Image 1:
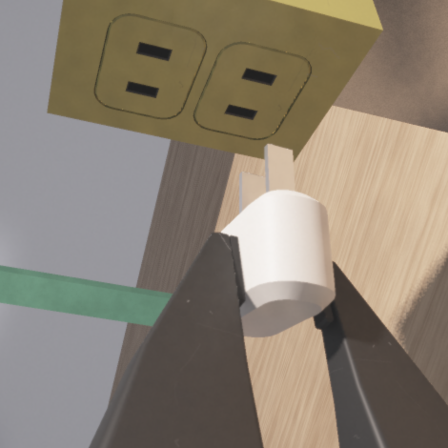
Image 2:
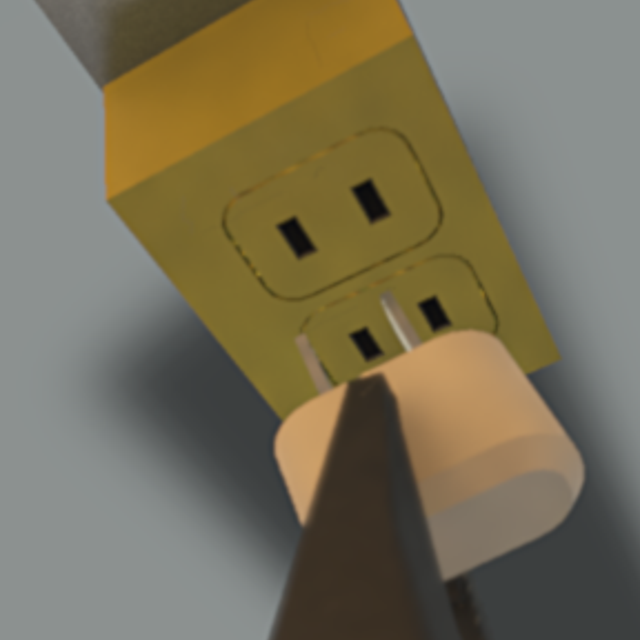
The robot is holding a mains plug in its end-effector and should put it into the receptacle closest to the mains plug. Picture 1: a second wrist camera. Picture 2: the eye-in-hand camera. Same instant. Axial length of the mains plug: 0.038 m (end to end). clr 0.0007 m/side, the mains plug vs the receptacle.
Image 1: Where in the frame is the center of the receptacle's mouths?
(249, 95)
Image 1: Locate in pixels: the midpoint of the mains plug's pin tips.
(264, 161)
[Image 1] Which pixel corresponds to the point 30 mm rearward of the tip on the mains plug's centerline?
(269, 281)
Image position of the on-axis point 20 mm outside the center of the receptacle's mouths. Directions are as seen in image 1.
(254, 150)
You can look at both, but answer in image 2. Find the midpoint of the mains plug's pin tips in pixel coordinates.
(348, 328)
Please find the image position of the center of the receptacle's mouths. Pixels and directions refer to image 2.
(333, 220)
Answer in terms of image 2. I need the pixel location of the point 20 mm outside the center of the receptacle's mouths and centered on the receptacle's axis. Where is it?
(358, 305)
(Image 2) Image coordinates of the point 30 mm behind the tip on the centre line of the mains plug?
(431, 484)
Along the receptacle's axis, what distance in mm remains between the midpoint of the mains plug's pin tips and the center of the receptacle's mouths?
25.0 mm
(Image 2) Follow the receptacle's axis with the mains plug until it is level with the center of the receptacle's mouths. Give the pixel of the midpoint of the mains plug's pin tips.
(319, 219)
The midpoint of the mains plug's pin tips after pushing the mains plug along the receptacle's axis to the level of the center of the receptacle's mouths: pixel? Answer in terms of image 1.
(257, 91)
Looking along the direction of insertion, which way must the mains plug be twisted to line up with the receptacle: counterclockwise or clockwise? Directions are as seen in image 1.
counterclockwise
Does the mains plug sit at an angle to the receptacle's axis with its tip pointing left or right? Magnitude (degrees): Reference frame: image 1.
right, 3°
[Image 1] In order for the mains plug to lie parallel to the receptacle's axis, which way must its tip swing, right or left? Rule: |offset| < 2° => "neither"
left
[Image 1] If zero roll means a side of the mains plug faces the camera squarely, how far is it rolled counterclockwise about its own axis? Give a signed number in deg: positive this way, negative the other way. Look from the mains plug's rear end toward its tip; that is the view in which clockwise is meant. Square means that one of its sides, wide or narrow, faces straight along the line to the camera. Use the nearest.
-30
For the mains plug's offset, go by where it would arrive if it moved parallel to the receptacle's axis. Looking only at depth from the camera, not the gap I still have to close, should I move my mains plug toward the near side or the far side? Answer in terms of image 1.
Toward the far side.
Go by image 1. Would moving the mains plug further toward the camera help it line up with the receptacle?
No
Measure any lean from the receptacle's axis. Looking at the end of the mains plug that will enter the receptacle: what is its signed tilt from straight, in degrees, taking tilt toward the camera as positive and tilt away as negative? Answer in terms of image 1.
8°
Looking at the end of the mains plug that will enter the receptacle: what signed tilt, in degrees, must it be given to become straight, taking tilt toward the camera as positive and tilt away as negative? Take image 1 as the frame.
-8°
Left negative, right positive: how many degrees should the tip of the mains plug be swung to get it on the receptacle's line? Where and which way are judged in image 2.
8°
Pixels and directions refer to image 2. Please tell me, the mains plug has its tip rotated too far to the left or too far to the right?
Too far to the left.
